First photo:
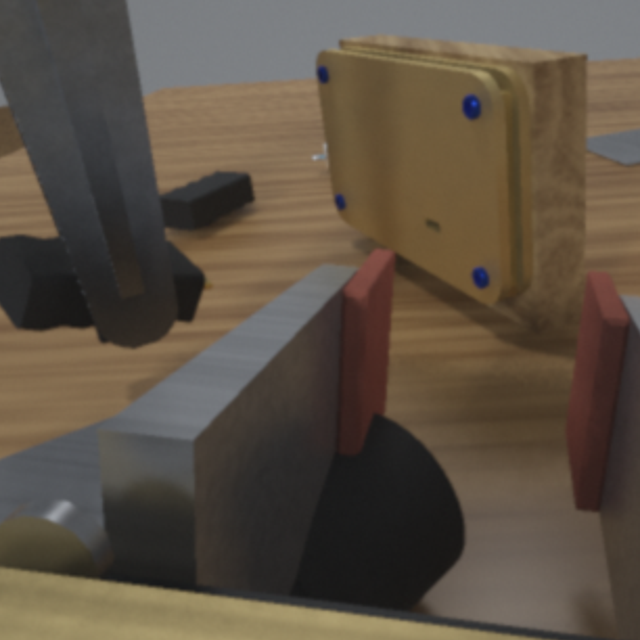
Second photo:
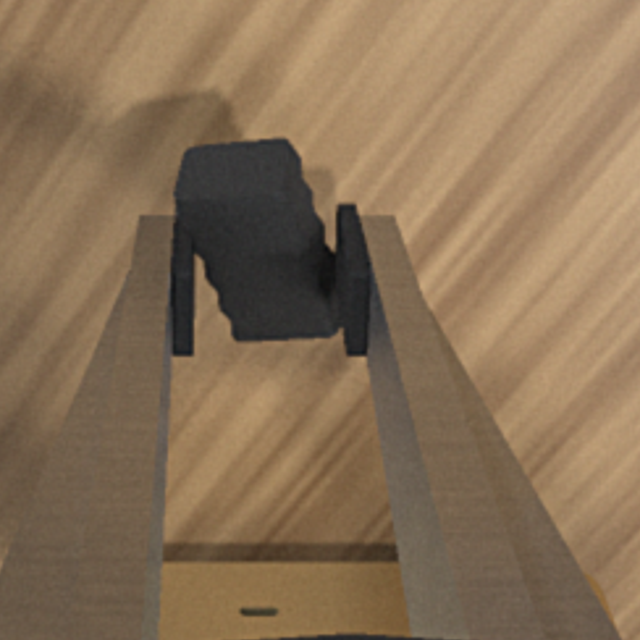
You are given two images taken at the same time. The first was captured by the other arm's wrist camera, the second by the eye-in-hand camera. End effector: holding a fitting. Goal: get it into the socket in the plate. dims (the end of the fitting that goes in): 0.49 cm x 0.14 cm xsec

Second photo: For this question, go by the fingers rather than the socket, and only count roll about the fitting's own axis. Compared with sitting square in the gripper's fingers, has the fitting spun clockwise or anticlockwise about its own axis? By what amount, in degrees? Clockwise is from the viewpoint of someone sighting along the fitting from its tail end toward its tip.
Clockwise, 10°

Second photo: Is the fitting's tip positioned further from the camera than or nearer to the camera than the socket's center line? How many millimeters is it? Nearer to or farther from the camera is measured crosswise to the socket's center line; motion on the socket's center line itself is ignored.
0 mm

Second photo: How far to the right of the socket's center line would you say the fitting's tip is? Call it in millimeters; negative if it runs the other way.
+4

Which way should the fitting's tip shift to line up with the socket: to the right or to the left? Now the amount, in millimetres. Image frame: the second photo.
Left, 4 mm

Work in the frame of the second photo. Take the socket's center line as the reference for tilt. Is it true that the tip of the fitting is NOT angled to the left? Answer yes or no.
yes

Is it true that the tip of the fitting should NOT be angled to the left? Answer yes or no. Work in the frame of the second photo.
no

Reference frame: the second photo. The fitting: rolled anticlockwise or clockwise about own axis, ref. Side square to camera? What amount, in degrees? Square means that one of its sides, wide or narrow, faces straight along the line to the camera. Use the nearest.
Can't tell exactly from this view: somewhere between 28° clockwise and 0°. I'd look again from closer, or from another side.

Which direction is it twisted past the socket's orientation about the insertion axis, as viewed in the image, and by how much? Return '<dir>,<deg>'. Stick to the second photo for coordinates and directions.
clockwise,13

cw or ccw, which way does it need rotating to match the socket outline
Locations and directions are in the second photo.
ccw

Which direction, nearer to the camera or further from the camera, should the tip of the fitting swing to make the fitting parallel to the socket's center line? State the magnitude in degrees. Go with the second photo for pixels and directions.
Nearer, 23°

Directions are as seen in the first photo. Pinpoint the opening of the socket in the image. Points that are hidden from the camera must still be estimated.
(433, 225)

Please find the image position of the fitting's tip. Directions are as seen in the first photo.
(205, 280)

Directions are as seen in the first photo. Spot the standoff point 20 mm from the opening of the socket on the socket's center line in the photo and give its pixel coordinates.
(341, 251)

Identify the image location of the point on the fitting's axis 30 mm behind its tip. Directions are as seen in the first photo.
(14, 282)

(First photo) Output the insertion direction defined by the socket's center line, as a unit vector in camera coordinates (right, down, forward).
[0.83, -0.27, 0.49]

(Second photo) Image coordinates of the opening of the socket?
(259, 611)

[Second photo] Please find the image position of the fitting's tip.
(298, 335)

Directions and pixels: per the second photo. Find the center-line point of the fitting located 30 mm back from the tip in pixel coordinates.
(233, 173)

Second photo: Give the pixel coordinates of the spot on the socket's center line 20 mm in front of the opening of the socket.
(261, 492)

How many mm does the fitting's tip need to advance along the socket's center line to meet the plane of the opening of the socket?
44 mm

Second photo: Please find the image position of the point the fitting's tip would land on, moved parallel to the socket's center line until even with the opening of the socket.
(291, 610)

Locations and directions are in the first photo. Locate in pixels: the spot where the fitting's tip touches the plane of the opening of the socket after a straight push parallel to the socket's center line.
(421, 221)

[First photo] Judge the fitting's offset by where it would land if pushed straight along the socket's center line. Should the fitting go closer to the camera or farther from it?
Closer
